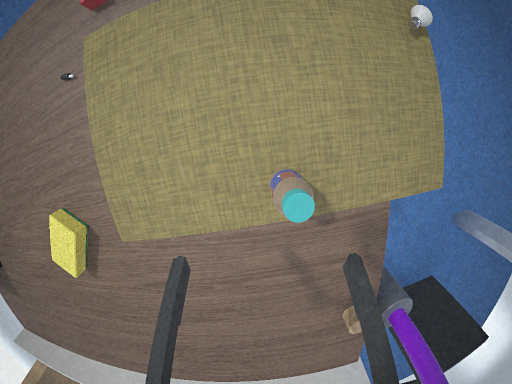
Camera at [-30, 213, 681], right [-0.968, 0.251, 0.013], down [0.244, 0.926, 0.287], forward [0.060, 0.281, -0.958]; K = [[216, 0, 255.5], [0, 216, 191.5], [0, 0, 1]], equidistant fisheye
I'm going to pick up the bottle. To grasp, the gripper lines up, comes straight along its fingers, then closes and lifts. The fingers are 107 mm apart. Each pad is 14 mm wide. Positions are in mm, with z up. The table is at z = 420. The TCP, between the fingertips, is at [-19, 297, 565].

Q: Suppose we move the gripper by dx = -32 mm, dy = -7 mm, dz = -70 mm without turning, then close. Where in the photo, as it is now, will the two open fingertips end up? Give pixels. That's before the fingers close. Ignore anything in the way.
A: [238, 206] and [348, 205]

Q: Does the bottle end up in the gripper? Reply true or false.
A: true
